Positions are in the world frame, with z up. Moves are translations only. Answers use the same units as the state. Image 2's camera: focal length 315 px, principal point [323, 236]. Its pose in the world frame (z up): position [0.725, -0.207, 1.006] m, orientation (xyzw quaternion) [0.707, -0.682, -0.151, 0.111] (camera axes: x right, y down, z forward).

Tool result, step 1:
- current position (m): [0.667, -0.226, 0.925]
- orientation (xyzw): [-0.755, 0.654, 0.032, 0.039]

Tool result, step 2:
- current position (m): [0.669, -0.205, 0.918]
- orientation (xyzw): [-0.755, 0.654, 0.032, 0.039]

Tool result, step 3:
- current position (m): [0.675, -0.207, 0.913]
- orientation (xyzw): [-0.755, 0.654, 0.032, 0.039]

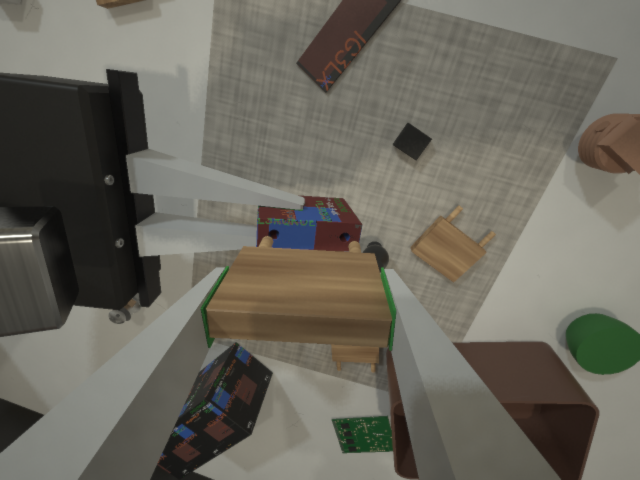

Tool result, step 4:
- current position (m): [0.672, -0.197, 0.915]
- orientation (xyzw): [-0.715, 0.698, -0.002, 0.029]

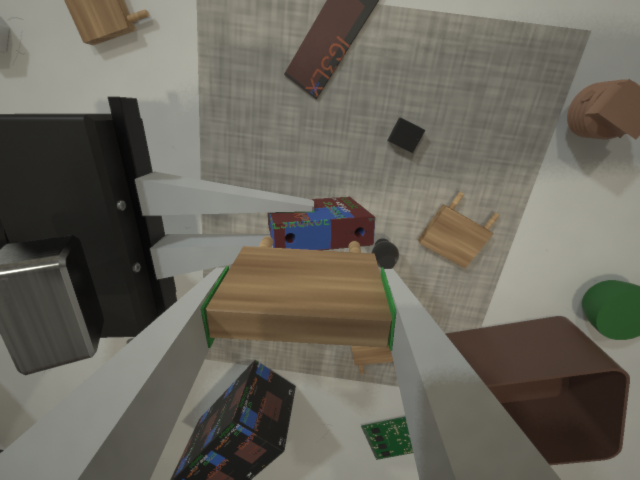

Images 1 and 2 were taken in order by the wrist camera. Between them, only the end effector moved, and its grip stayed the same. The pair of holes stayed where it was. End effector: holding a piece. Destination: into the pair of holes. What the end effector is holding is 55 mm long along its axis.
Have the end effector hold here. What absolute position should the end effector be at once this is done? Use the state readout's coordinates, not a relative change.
[0.672, -0.197, 0.915]
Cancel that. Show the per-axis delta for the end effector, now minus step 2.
[0.003, 0.008, -0.003]
